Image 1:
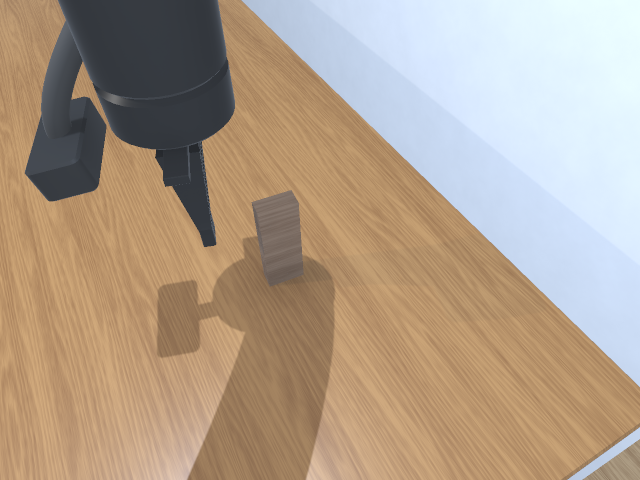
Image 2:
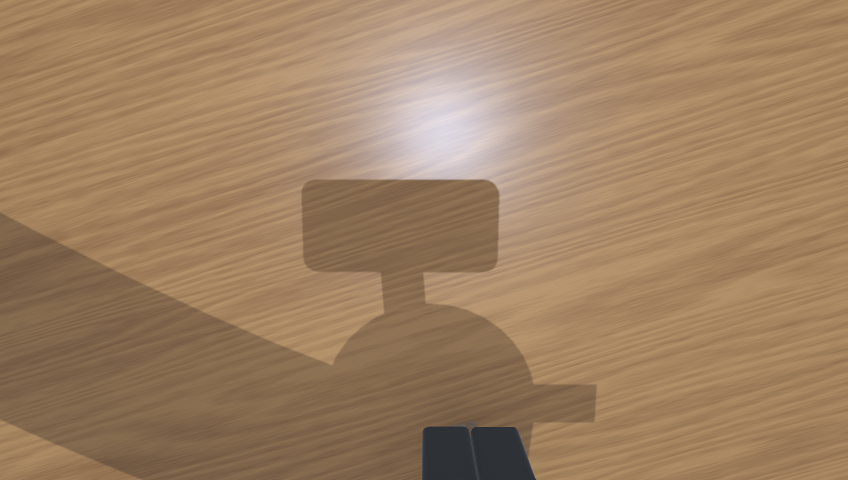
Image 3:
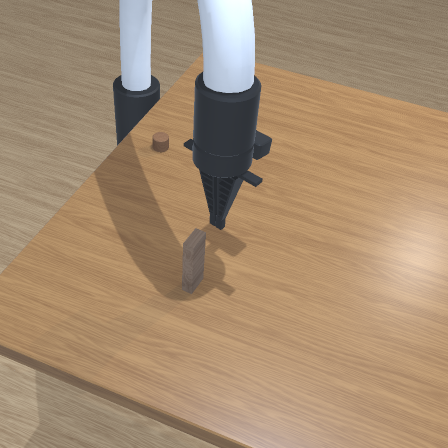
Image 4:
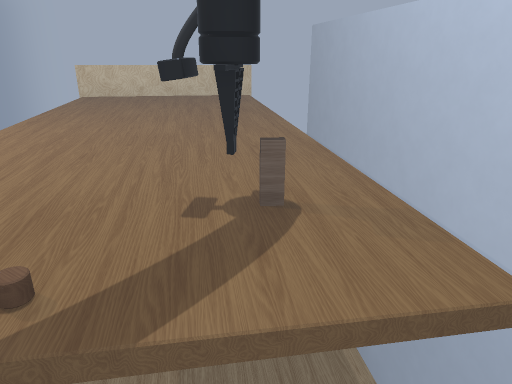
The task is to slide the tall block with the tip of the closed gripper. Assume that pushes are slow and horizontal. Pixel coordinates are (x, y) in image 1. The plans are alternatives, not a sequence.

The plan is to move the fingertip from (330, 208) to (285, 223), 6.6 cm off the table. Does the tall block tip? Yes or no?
Yes

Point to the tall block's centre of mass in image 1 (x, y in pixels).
(279, 241)

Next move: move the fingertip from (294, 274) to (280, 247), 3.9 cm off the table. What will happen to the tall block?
It starts to tip over.
